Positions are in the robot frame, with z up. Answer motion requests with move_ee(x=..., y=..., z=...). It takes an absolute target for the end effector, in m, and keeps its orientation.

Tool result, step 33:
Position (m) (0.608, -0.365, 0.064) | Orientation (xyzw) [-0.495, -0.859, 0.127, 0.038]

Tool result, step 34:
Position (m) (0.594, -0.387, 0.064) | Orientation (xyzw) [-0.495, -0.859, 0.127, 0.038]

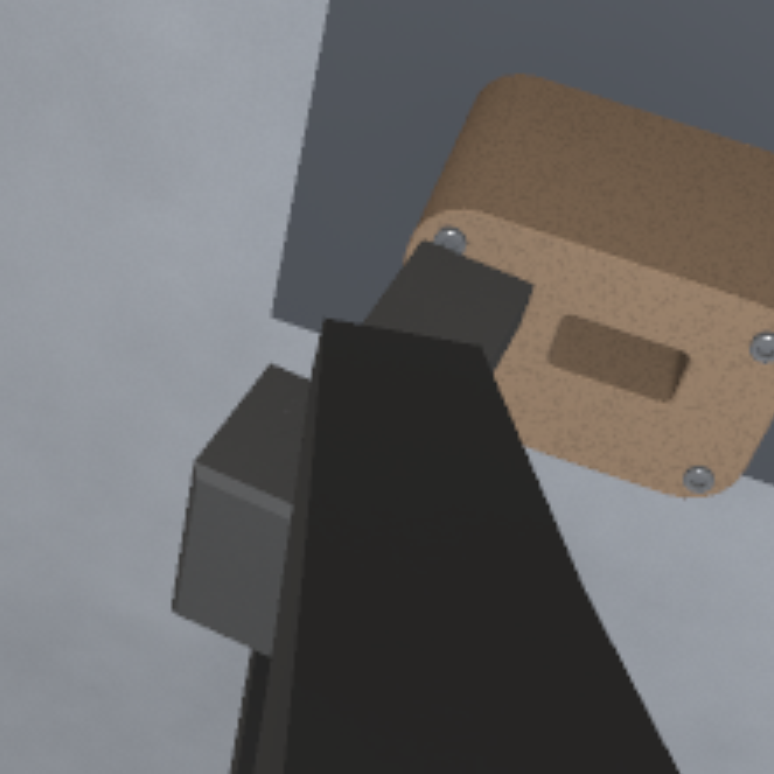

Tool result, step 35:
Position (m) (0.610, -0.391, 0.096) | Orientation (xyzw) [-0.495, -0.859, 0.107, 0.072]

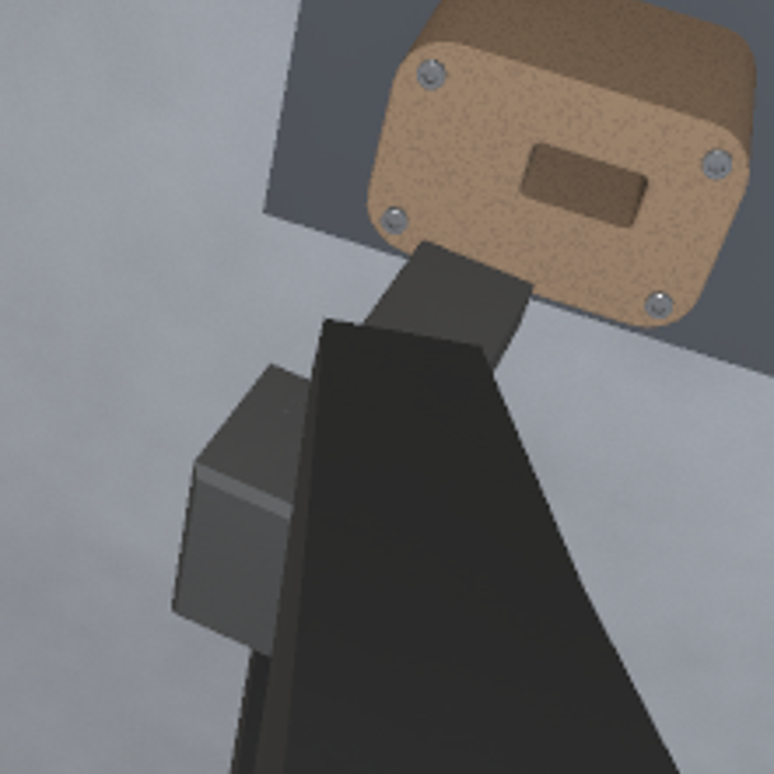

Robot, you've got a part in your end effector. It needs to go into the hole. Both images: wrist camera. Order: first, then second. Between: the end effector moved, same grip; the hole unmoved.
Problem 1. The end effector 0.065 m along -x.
move_ee(x=0.545, y=-0.391, z=0.096)
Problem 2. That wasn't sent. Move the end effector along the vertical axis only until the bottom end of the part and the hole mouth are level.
move_ee(x=0.610, y=-0.391, z=0.060)
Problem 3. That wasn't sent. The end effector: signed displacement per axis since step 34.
(0.016, -0.004, 0.032)
